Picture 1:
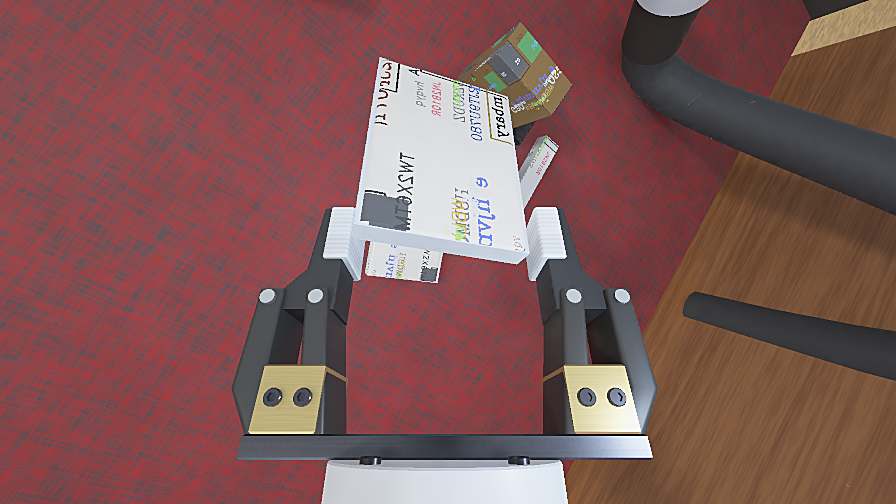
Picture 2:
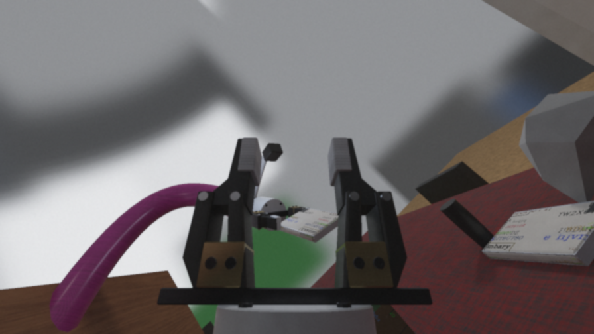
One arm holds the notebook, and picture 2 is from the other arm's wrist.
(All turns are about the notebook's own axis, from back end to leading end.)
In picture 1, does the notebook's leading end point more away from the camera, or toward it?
away
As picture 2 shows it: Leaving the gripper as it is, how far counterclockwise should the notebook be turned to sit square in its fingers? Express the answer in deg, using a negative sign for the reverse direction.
-19
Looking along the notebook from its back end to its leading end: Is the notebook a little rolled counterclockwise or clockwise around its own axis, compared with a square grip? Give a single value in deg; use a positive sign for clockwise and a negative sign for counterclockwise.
19
